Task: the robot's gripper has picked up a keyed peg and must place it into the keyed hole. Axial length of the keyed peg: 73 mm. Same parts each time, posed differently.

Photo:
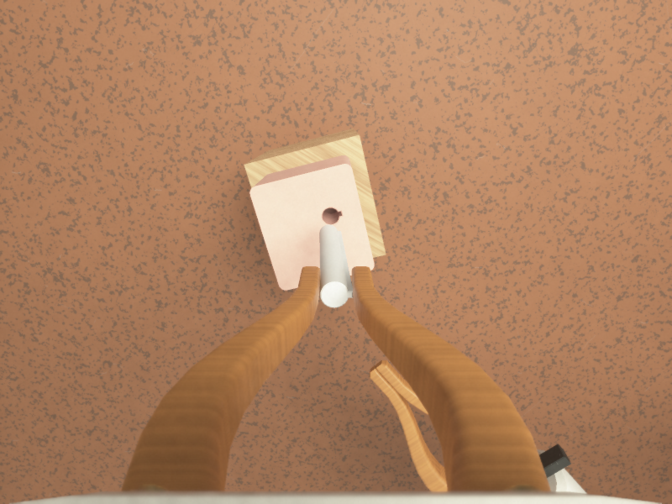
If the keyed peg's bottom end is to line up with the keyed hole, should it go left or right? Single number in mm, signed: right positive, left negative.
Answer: +0.6

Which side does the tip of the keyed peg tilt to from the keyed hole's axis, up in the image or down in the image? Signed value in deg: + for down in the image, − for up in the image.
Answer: 0
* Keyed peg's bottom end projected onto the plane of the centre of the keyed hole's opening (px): [329, 220]

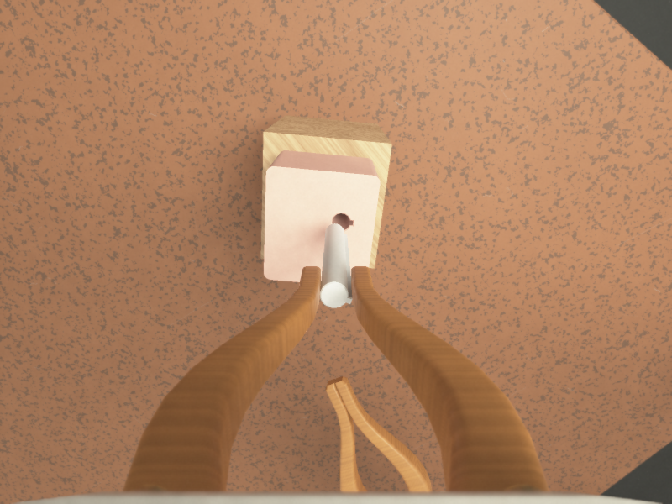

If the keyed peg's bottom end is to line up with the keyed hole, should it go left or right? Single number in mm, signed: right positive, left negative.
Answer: +3.1

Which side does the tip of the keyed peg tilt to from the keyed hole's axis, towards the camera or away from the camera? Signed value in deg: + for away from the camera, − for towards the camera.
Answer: +4
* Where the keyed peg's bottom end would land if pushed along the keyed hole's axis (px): [335, 224]

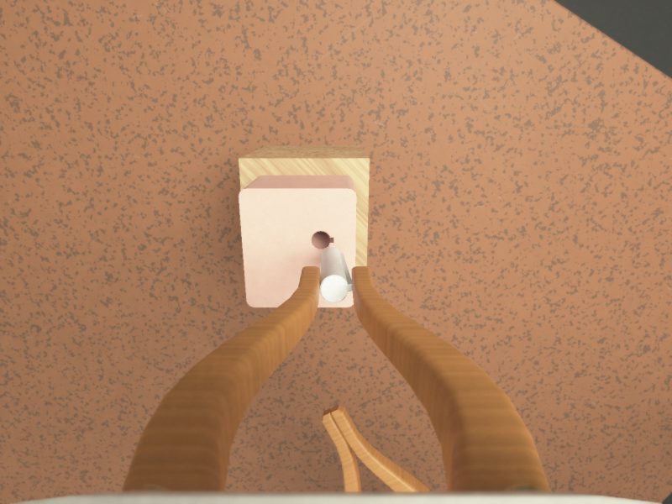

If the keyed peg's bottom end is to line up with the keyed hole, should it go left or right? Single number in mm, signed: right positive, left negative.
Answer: -5.5

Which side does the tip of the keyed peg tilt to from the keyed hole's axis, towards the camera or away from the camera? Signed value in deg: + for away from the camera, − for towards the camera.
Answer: +10
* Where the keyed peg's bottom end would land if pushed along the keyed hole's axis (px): [330, 253]

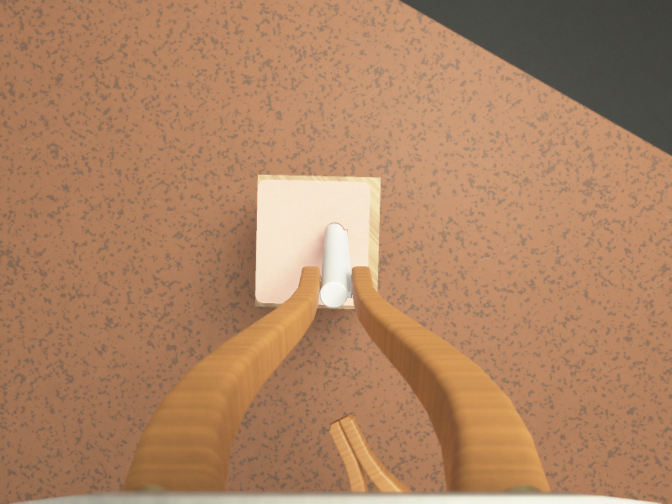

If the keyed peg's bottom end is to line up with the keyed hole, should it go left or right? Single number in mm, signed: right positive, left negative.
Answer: -0.1

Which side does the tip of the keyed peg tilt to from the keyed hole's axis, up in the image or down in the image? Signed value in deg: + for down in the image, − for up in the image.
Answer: -17
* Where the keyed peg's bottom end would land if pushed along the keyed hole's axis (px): [334, 232]

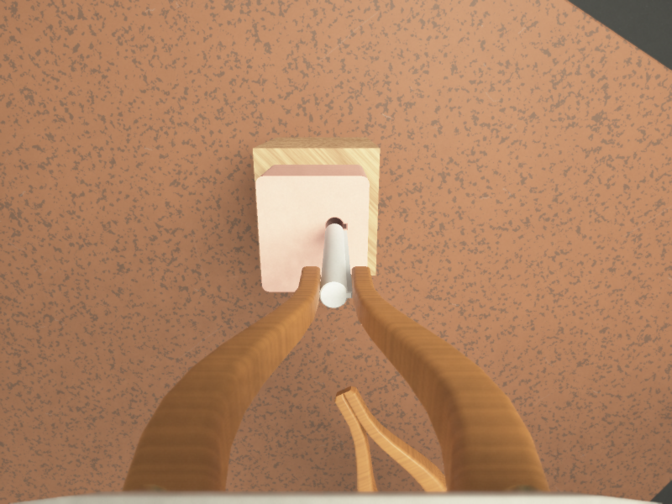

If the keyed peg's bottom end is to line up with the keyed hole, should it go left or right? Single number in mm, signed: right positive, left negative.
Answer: 0.0

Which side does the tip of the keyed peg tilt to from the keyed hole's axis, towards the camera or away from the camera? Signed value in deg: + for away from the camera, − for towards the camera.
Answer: 0
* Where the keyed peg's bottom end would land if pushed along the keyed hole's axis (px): [334, 226]

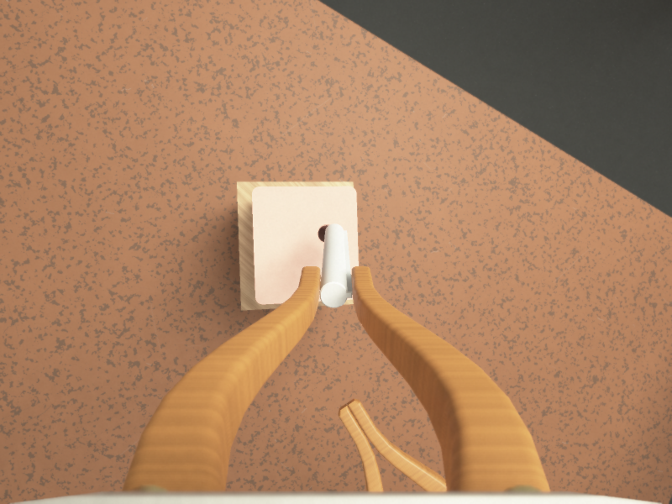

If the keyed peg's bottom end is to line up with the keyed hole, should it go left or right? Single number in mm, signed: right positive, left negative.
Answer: 0.0

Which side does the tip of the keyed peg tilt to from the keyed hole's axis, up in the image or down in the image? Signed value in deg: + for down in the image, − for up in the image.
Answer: -18
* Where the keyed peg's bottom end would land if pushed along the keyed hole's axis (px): [326, 233]

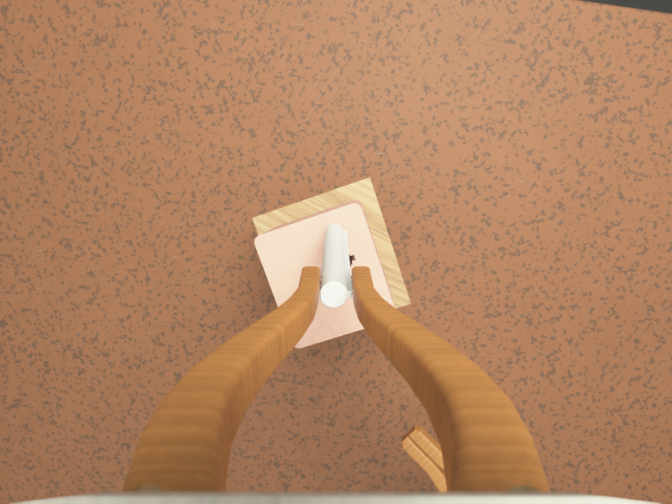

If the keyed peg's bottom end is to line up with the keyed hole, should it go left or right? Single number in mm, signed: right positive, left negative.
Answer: +4.0

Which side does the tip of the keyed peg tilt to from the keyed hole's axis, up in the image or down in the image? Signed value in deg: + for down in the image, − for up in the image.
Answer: -9
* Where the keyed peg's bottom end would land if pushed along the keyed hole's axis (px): [334, 232]

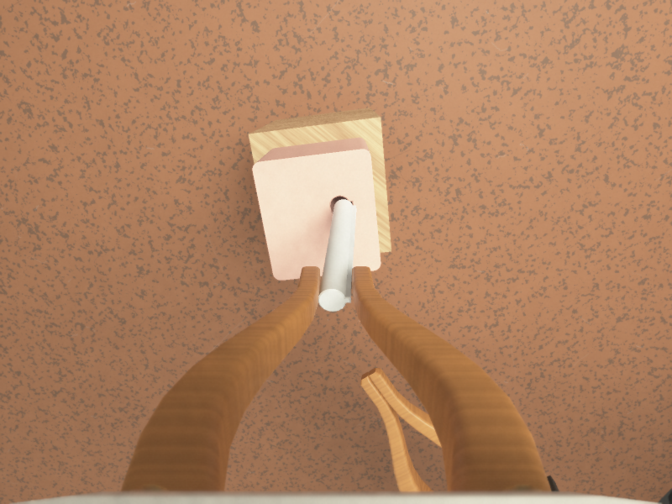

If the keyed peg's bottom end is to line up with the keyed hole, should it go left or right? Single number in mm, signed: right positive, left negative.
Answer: -1.9

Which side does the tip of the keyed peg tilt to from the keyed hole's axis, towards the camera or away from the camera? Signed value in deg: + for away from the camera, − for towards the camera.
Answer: -9
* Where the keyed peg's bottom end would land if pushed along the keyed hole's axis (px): [343, 205]
